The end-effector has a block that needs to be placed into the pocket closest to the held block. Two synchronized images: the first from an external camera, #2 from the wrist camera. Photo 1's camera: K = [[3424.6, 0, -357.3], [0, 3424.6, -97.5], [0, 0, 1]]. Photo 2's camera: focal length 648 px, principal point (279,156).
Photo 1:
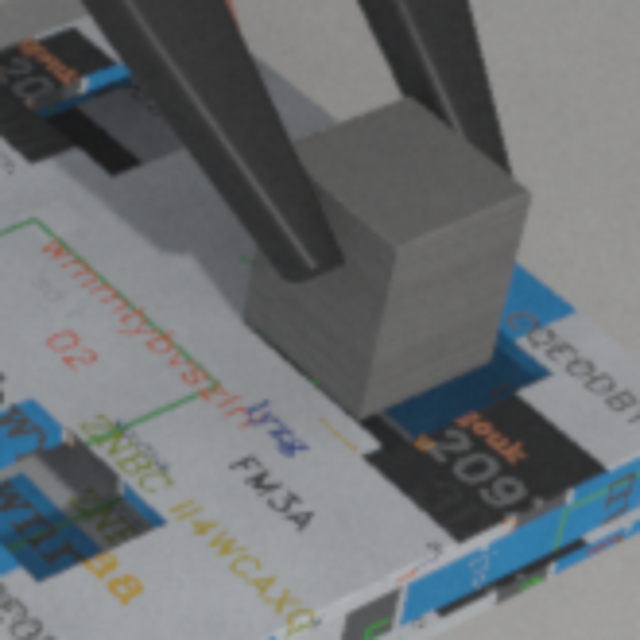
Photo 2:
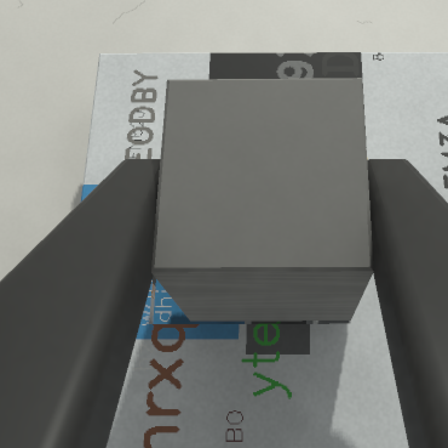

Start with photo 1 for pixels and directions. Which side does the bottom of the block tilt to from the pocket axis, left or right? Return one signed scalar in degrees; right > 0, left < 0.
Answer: -1
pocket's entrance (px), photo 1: (396,347)
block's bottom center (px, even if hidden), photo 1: (365,340)
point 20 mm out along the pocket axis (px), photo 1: (415,255)
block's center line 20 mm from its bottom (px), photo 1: (385,249)
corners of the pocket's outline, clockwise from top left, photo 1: (239,321), (402,250), (555,374), (389,452)
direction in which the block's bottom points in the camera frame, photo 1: [-0.05, 0.82, 0.57]
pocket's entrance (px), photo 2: (251,226)
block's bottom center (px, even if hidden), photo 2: (271,243)
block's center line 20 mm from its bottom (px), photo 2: (267,208)
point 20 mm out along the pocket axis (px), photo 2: (245,191)
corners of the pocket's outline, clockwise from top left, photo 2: (163,140), (342,139), (350,323), (149,324)
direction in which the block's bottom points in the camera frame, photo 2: [0.02, 0.41, 0.91]
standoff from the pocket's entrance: 1 mm
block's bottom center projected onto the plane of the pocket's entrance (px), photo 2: (271,244)
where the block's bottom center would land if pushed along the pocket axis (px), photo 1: (364,342)

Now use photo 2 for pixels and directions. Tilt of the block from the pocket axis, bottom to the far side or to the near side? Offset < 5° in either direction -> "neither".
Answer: neither
